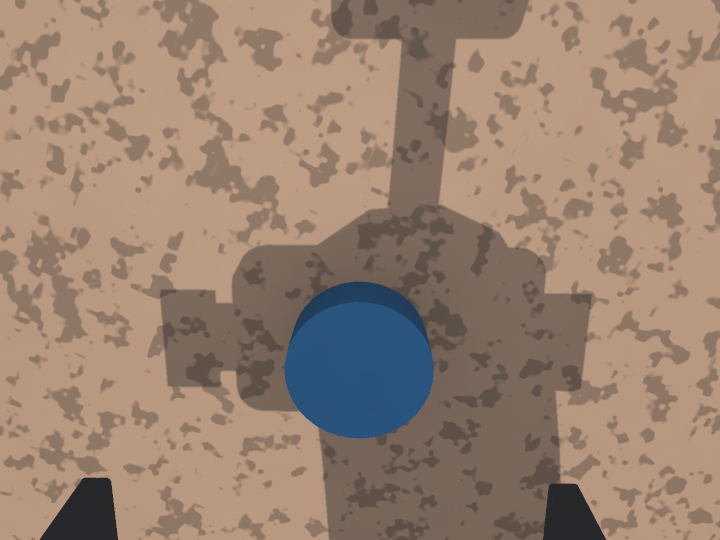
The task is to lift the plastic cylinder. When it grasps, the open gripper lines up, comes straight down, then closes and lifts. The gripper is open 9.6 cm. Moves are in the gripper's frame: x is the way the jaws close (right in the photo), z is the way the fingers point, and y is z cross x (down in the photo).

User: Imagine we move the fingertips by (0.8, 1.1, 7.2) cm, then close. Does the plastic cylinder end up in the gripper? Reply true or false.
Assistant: true

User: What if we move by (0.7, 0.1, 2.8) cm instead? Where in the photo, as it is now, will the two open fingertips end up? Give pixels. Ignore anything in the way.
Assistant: (182, 450) and (540, 455)

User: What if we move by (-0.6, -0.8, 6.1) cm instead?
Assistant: (169, 368) and (475, 372)
